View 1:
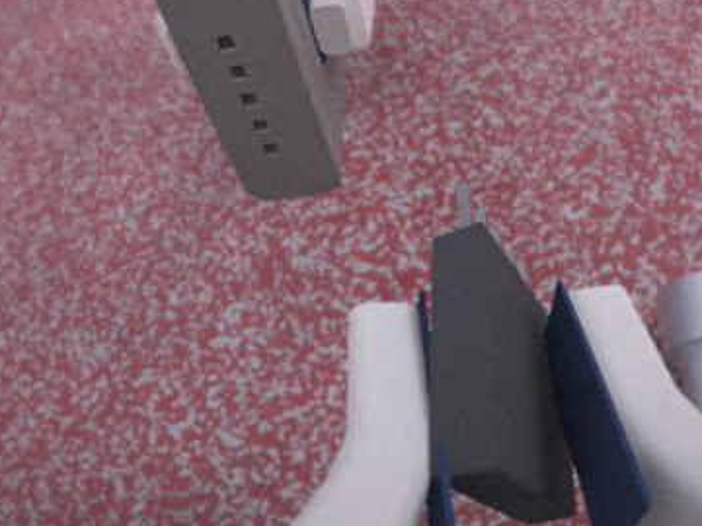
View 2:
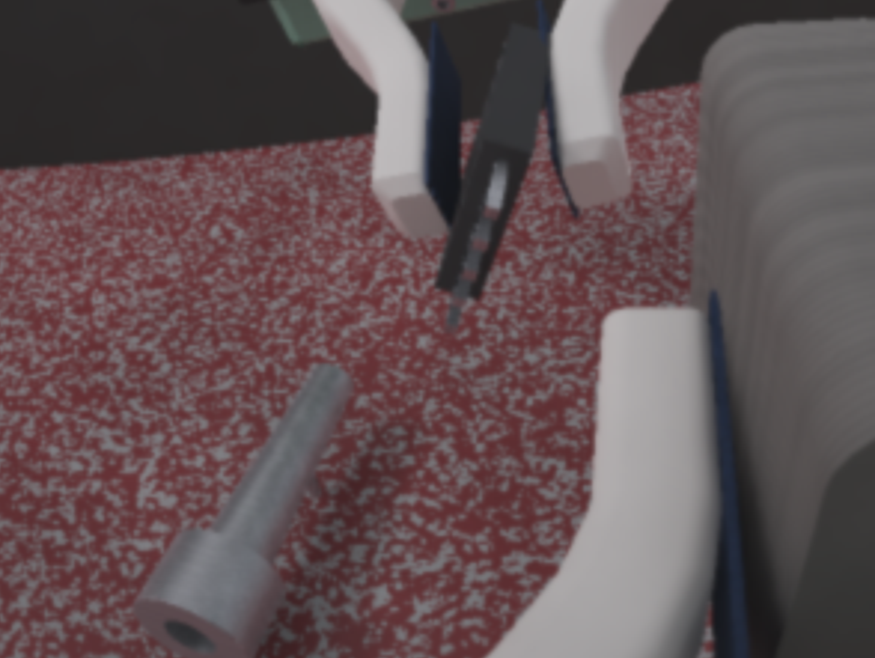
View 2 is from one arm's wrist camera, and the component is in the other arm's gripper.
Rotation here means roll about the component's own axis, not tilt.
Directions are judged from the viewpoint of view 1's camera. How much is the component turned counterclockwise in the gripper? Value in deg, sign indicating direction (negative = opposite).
31
